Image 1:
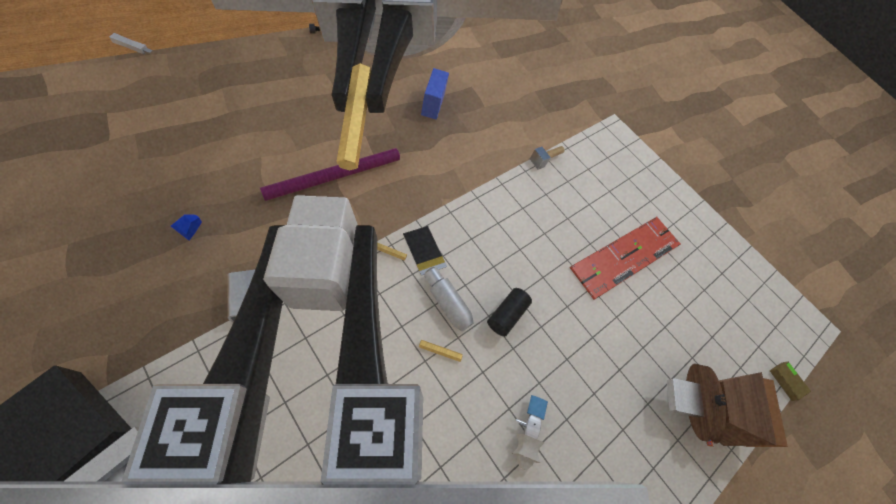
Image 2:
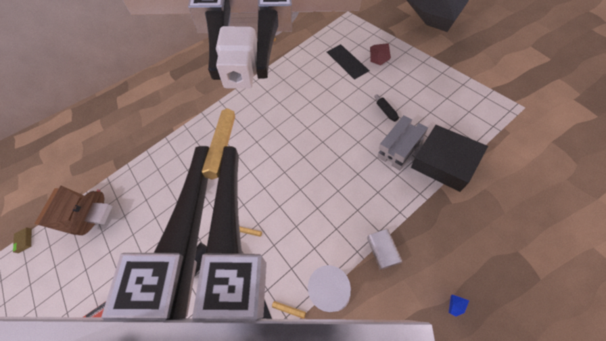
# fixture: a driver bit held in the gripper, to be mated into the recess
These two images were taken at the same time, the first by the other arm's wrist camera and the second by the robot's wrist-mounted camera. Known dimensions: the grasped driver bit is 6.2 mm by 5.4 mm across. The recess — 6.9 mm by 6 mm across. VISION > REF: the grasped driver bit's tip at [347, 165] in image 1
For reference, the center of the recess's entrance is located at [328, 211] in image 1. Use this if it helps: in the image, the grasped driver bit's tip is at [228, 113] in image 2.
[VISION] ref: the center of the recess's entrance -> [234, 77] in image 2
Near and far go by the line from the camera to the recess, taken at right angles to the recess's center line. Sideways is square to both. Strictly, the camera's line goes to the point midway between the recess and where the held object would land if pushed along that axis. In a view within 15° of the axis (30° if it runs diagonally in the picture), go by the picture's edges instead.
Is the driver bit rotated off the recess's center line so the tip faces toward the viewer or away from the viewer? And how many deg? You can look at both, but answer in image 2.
away, 11°

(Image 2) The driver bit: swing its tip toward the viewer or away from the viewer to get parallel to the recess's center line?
toward

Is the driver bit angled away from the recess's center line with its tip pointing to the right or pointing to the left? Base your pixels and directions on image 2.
right

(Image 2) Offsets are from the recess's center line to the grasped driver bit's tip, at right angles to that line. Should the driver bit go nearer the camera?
Yes

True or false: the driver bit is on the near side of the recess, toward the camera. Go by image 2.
False

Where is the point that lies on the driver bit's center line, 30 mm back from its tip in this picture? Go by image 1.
[361, 78]

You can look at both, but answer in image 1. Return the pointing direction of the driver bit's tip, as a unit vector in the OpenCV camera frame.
[-0.08, 0.96, -0.28]

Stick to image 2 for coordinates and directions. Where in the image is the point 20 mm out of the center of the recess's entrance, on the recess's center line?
[229, 113]

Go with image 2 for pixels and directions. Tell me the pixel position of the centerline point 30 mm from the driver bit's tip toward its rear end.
[212, 168]

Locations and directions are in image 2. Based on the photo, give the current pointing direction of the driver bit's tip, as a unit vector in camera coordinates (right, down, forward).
[0.03, -0.78, 0.62]

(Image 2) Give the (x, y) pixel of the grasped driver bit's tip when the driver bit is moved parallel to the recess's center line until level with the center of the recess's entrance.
[233, 82]

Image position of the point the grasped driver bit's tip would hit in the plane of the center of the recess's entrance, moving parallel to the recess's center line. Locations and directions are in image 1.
[335, 218]

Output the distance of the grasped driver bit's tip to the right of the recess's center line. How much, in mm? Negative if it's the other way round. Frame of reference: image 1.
2

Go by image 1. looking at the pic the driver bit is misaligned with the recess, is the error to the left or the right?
to the right
